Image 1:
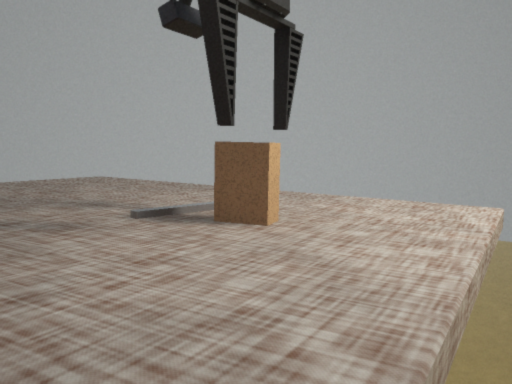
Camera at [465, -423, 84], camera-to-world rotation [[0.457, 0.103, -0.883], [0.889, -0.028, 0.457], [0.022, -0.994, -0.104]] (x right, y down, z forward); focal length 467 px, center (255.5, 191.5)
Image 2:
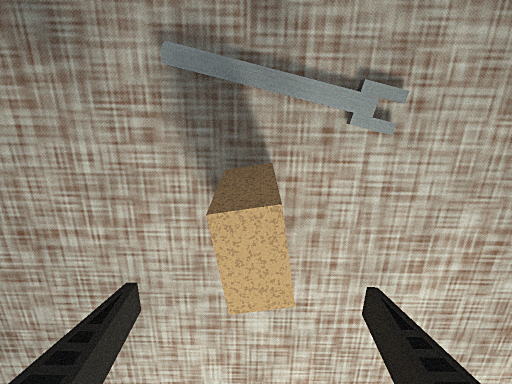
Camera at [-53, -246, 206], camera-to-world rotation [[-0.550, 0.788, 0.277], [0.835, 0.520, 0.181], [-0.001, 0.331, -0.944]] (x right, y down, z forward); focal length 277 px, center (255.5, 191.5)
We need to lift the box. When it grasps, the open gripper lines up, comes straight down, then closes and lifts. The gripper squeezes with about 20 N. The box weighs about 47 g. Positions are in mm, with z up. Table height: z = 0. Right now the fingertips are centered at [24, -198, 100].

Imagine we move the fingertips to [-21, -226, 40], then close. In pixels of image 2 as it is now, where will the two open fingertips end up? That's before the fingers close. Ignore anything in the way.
[168, 158] and [341, 162]

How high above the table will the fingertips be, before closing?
40 mm

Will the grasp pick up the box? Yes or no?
No

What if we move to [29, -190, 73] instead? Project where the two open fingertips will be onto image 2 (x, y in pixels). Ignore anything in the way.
[165, 277] and [350, 280]

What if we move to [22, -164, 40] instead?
[218, 257] and [370, 260]

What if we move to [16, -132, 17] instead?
[261, 255] and [395, 257]
